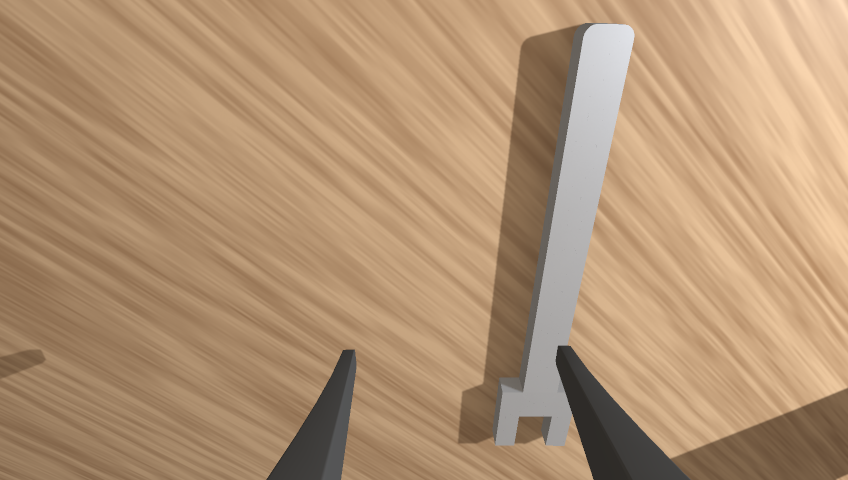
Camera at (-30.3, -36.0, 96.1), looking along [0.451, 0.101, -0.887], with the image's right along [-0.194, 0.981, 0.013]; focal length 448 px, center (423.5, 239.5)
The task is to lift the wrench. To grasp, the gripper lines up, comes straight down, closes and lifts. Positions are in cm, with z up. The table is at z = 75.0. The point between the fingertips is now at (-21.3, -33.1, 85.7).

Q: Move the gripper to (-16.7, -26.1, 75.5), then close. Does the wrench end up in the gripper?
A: Yes

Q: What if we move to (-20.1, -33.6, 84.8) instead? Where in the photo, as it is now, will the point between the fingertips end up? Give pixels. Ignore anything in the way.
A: (429, 360)

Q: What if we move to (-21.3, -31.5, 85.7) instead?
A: (506, 363)

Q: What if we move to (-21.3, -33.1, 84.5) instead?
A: (453, 329)

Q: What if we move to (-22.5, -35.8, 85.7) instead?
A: (373, 309)
